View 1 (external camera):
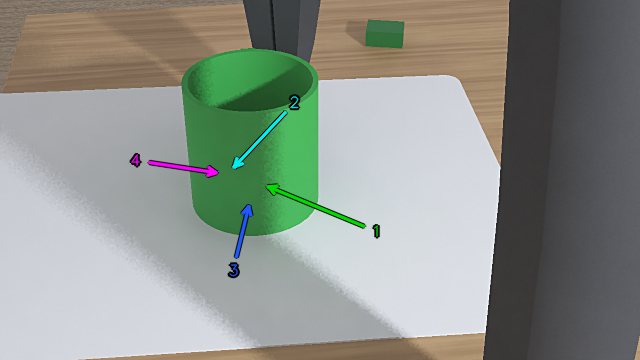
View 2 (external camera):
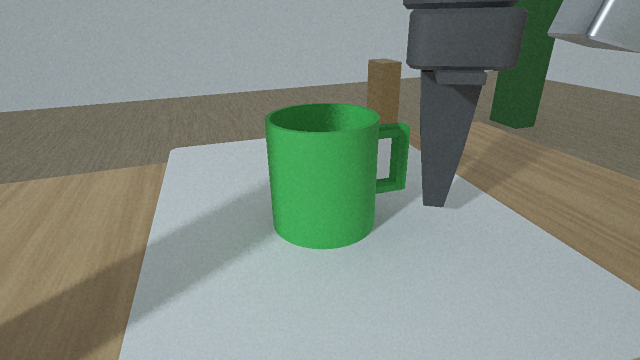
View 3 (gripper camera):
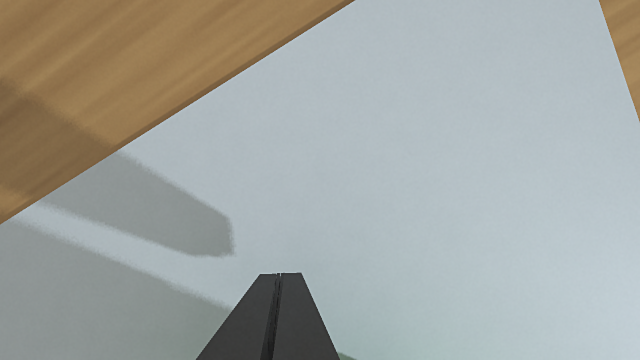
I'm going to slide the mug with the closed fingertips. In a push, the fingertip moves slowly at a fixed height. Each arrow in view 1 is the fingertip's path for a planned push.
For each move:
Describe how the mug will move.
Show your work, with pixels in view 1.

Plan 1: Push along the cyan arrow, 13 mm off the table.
Center of mass: (253, 144)
Path: (285, 112) to (234, 166)
Looking along the push, its line passes 16 mm right of the center of mass.
Pushing on the right turns it counterclockwise.
Answer: It slides, and turns counterclockwise by about 40° (seen from above).
